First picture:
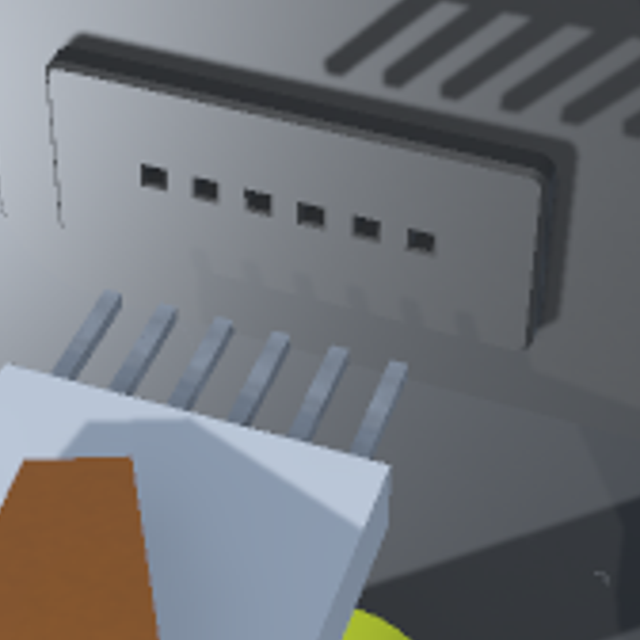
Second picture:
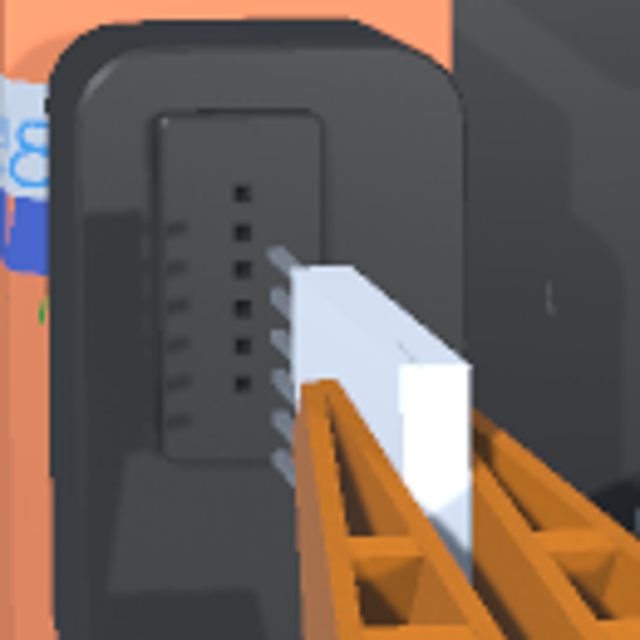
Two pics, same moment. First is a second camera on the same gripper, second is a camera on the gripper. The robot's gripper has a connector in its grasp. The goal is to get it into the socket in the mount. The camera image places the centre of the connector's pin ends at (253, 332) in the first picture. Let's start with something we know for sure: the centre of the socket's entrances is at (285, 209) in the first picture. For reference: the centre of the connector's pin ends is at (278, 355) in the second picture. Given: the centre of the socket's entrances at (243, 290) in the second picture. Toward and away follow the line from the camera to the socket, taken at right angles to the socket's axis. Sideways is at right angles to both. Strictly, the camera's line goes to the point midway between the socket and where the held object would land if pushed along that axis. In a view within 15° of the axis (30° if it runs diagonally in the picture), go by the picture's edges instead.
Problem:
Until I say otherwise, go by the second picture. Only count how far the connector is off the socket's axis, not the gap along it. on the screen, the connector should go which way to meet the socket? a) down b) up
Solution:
b
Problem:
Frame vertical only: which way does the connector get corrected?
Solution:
Toward the top
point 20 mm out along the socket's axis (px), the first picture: (153, 443)
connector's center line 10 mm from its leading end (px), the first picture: (185, 458)
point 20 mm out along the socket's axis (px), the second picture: (341, 391)
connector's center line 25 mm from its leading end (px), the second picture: (426, 513)
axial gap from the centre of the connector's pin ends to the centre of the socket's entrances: 10 mm
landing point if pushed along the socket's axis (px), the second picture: (234, 309)
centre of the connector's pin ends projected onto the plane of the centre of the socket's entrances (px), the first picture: (310, 226)
